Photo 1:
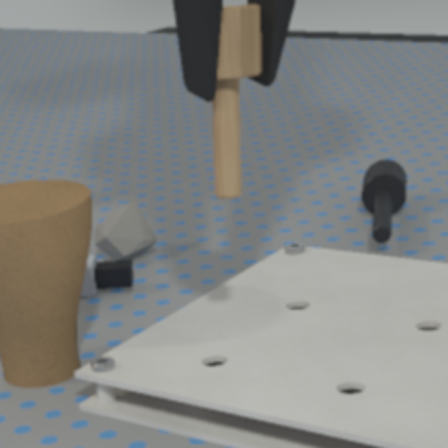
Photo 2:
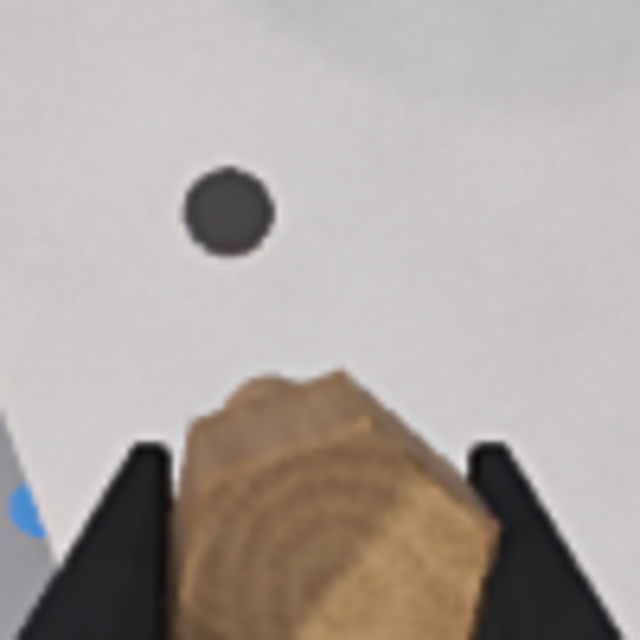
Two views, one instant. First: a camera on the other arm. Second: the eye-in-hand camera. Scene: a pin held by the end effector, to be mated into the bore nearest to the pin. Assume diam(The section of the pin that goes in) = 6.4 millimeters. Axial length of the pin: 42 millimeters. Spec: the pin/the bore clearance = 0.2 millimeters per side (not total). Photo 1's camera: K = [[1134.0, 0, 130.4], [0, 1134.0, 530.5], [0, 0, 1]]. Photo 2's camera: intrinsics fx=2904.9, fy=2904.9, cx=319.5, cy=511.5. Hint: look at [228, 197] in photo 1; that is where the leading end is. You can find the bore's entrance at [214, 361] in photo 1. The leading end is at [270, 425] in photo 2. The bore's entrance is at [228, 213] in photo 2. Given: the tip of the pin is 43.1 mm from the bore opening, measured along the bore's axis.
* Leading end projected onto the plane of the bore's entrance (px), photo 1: [239, 362]
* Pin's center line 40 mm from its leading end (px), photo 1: [223, 14]
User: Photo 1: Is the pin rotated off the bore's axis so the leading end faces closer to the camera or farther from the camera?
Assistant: Closer
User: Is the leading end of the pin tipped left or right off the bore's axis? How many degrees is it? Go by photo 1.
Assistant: Left, 2°
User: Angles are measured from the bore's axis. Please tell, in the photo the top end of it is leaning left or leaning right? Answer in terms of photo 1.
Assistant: right
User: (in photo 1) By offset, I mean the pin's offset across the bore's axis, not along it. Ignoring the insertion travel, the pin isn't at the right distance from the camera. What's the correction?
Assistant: Move it farther from the camera.
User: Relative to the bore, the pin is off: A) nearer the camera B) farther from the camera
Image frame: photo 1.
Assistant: A
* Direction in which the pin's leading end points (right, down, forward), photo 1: [0.06, 0.90, 0.44]
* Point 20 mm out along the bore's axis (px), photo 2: [219, 261]
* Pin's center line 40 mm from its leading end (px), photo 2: [333, 579]
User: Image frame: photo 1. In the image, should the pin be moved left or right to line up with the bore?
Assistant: Left
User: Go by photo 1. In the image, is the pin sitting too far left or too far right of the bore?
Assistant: Right
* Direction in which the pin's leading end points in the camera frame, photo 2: [-0.09, -0.21, 0.97]
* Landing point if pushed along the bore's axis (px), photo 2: [279, 289]
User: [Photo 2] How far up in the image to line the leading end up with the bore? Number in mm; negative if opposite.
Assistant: 6
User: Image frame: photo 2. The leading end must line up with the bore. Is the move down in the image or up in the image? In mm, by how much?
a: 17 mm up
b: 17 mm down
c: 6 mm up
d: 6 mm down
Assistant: c
